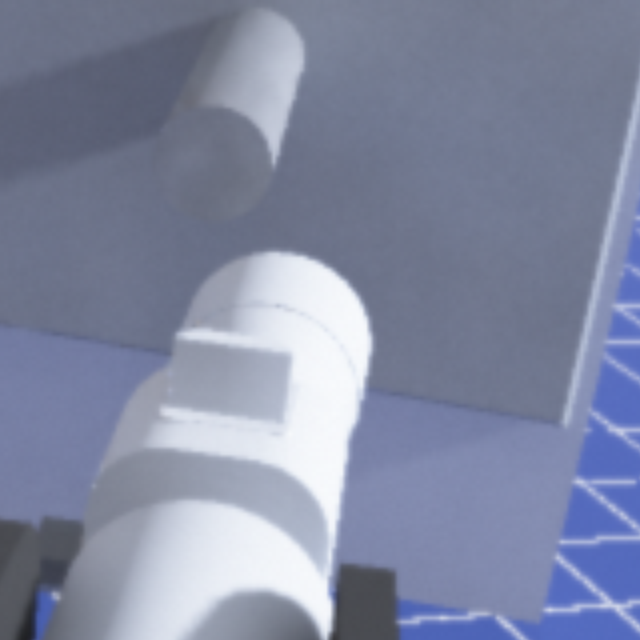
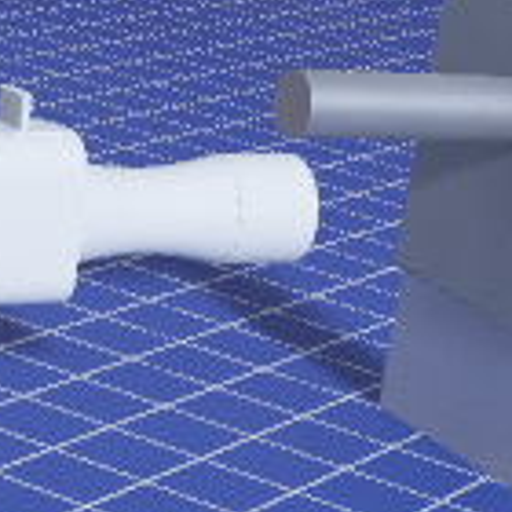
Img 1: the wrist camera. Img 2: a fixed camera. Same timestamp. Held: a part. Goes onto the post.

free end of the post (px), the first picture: (212, 163)
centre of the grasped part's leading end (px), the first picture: (277, 339)
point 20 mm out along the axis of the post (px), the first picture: (182, 240)
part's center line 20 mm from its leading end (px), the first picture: (246, 446)
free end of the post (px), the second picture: (292, 103)
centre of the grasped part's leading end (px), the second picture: (290, 207)
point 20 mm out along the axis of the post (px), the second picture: (155, 99)
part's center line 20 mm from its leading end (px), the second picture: (150, 210)
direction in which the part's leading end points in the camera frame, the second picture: [0.90, -0.02, 0.43]
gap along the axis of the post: 2.2 mm
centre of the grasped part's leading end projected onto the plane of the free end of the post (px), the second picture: (305, 207)
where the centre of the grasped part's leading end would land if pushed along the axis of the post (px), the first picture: (279, 329)
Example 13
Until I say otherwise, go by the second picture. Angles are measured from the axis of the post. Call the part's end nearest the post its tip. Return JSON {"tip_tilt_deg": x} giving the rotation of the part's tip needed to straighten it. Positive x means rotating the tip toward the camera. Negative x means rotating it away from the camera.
{"tip_tilt_deg": -2}
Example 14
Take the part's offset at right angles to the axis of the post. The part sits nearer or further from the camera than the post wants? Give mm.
Nearer, 3.6 mm.
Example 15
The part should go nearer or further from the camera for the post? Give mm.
Further, 3.6 mm.
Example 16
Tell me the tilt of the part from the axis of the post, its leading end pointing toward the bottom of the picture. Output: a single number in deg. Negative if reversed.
-1
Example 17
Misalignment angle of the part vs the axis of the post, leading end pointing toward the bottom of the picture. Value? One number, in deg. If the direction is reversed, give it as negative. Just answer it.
-1
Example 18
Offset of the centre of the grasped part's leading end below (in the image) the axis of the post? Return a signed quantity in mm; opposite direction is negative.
13.1
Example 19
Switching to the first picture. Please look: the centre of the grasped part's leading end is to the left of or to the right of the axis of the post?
right
